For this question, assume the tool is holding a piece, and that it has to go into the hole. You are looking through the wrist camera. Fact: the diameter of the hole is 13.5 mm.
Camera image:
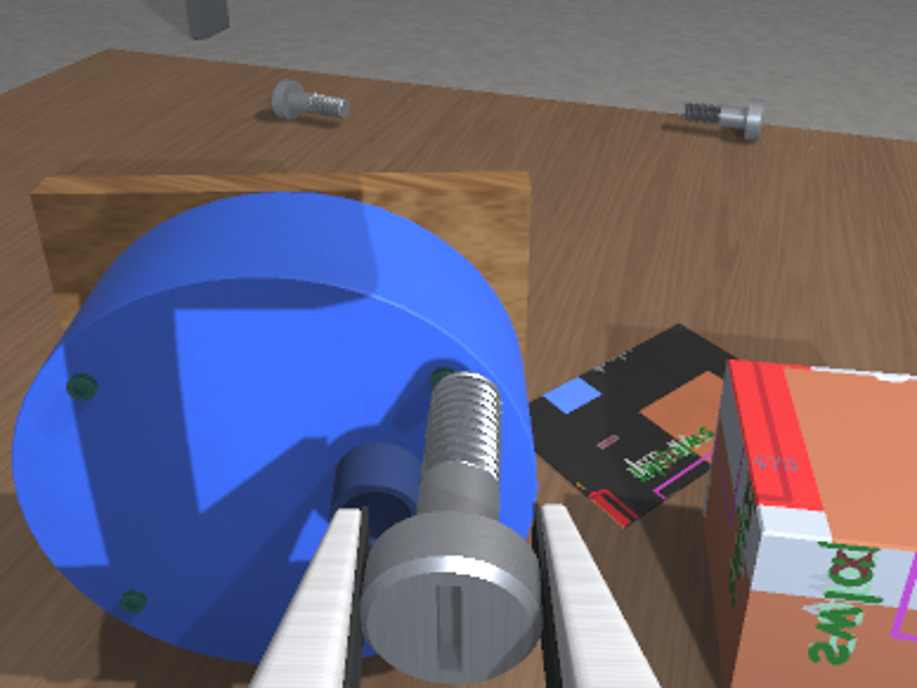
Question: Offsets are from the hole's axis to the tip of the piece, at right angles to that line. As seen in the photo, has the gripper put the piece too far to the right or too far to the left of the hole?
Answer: It has put it too far to the right.
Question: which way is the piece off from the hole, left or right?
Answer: right
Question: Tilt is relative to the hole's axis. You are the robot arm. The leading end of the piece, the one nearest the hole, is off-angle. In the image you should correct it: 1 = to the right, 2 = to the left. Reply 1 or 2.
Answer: 2
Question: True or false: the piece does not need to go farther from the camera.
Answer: False
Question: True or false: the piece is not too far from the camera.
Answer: True
